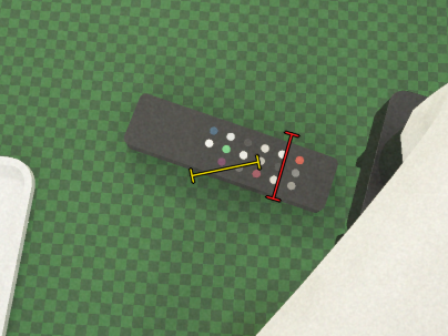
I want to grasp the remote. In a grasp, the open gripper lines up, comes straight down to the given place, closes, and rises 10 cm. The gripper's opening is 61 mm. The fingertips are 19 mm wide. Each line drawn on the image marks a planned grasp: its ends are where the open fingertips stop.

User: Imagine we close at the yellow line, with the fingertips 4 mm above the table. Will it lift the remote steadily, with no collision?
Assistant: No.
